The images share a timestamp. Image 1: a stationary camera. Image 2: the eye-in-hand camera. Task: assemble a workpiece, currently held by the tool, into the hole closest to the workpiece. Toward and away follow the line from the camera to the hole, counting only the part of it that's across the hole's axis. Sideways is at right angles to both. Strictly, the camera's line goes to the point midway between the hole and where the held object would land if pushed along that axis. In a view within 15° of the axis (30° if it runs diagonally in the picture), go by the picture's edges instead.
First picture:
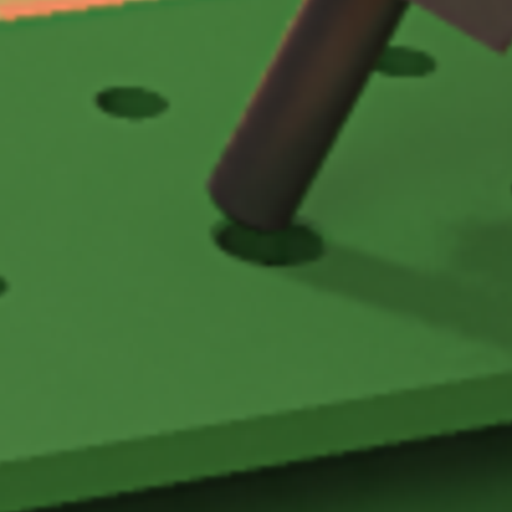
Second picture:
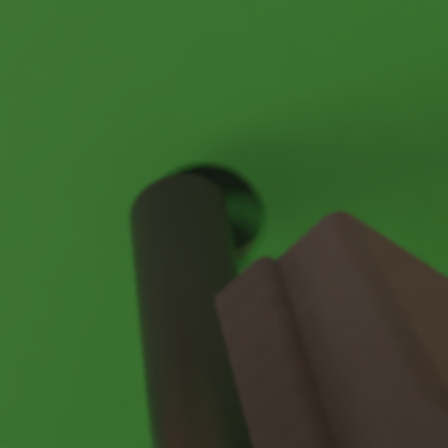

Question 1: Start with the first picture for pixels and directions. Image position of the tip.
(244, 210)

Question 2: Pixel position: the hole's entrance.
(271, 237)

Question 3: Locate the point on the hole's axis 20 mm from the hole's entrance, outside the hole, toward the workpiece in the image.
(288, 52)

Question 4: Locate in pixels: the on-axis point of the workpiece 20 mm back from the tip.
(334, 43)

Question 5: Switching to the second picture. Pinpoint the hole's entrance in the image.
(203, 221)

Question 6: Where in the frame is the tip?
(177, 209)

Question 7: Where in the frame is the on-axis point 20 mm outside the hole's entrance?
(158, 297)

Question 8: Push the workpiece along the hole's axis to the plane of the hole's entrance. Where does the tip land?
(182, 200)

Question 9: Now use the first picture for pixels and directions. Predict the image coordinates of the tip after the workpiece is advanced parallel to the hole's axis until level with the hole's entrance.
(242, 234)

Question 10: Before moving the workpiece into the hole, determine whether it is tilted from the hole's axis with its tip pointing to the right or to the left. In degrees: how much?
Left, 21°

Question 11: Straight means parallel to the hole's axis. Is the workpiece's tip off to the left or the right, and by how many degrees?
The left, 21°

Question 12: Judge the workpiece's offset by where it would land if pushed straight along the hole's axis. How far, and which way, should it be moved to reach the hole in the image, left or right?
2.9 mm right

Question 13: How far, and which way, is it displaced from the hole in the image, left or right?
2.9 mm left
